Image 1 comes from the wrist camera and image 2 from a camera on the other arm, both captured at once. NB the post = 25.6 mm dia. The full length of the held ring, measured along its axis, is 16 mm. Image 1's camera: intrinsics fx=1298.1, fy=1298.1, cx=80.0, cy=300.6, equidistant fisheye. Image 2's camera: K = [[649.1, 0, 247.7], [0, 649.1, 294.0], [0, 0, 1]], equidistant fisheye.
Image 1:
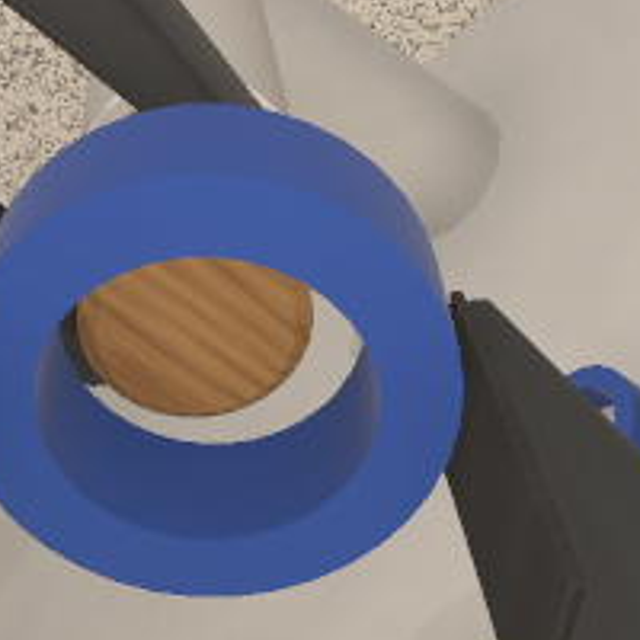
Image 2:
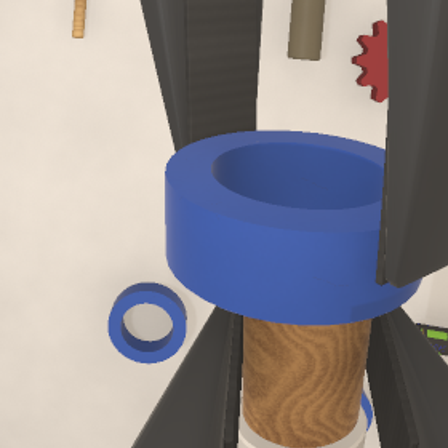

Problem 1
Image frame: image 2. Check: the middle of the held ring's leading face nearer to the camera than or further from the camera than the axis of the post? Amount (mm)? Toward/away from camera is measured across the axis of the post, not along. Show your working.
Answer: Image 2: leading end at [295, 253], post at [310, 261]
Image 1: leading end at [211, 318], post at [195, 331]
Let g be the gap along the axis, d the offset away from image 2's camera, and s the offset to the right in image 2
s ≈ -3.1 mm
In image 2 it looks 1.4 mm out along the axis: 0.9 g + 0.44 d + 0.01 s = 1.4
In image 1 it looks 1.7 mm across the axis (right is positive): 0.66 d - 0.75 s = 1.7
Solving: g = 2.1 mm, d = -0.9 mm
Answer: Nearer, 0.9 mm
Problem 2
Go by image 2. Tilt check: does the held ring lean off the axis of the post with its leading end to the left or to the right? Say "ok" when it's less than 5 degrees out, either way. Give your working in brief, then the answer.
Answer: Leading end at [295, 253]
10 mm back along its center line: [299, 204]
If it were straight, that would be at [297, 203]
The difference has a component of 2.5 px to the right
At about 5.52 px/mm, that's 2.5 / 5.52 = 0.5 mm
Its rear end leans asin(0.5 / 10) = 3° that way, so its leading end points to the left
Answer: ok
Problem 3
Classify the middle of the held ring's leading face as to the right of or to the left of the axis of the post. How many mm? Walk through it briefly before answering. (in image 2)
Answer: Leading end at [295, 253], post at [310, 261]
Gap along the axis ≈ 2.0 mm
Pushed straight on, it lands at [294, 262]
Its miss has a component of 16.1 px to the left
Scale that way ≈ 5.27 px/mm
Offset = 16.1 / 5.27 = 3.1 mm
Answer: Left, 3.1 mm
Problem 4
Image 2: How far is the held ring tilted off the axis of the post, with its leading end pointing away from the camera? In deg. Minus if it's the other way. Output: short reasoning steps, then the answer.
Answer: If it were straight, the held ring would be seen about 65° from end-on
It's seen about 62° from end-on
Its rear end leans 65 - 62 = 3° nearer to the camera, so its leading end points further from the camera
Answer: 3
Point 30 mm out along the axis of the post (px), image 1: [202, 512]
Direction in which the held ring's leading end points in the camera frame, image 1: [0.12, -0.51, 0.85]
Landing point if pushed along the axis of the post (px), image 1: [210, 308]
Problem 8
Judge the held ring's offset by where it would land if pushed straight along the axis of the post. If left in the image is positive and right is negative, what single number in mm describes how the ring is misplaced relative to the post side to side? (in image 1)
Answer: -1.7 mm
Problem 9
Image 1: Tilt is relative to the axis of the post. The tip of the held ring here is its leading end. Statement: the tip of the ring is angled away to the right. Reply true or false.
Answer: true
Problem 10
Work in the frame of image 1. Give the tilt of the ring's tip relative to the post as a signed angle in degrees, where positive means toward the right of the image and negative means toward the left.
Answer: +4°
